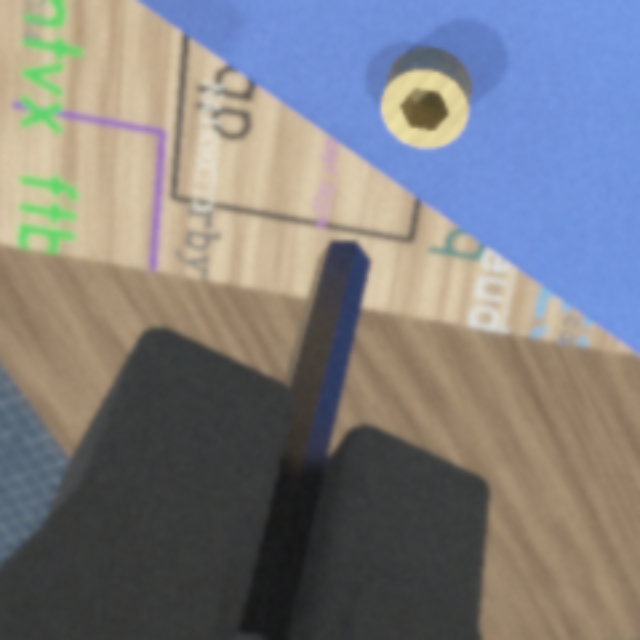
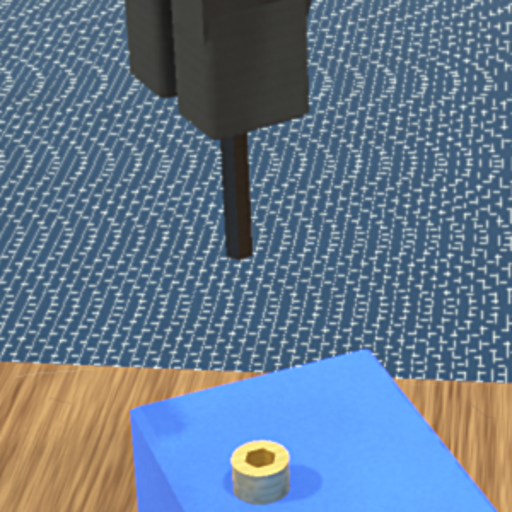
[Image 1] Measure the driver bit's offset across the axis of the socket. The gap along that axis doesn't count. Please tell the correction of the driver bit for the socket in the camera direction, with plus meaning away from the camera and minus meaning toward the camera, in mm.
+1.7 mm

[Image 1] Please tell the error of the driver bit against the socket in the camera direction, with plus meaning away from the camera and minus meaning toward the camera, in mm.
-1.7 mm

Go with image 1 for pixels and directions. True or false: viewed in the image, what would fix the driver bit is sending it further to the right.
True

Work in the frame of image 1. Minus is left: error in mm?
-3.8 mm

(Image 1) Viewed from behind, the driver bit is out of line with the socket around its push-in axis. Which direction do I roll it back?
Clockwise
